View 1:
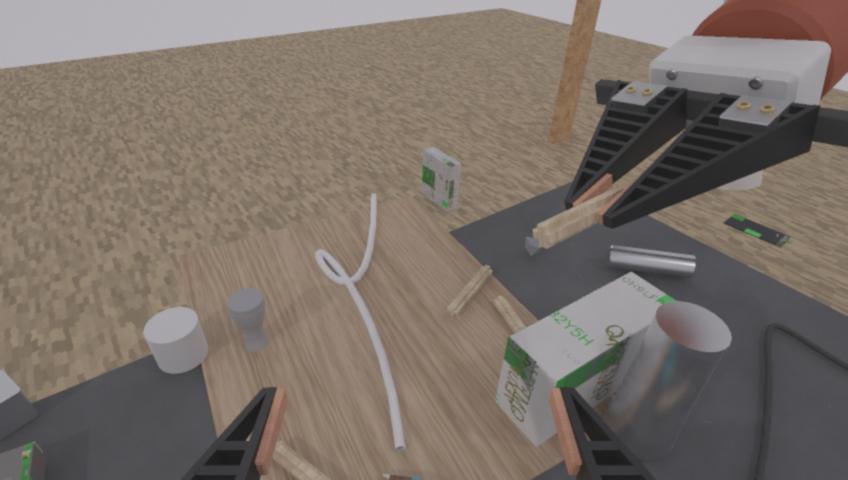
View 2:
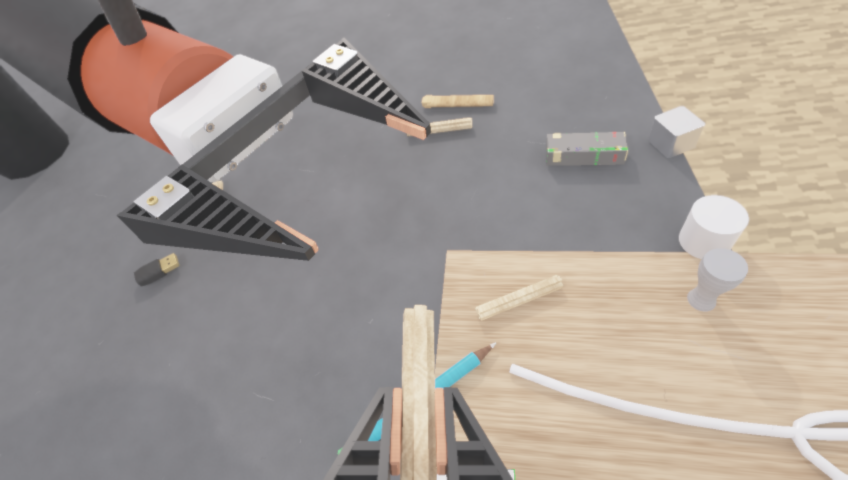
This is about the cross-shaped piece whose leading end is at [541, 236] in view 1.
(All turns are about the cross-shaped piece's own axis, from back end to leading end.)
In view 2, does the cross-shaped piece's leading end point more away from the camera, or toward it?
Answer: away
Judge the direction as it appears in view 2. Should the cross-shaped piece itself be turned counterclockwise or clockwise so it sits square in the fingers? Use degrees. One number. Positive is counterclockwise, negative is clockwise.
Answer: 10
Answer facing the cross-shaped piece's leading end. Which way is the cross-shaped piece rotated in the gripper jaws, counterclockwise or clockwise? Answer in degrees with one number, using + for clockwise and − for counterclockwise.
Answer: -10
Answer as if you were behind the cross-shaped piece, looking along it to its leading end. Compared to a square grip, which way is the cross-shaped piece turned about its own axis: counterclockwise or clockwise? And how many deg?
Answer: 10 degrees clockwise
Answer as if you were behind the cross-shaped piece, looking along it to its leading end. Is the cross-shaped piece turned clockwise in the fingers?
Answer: yes
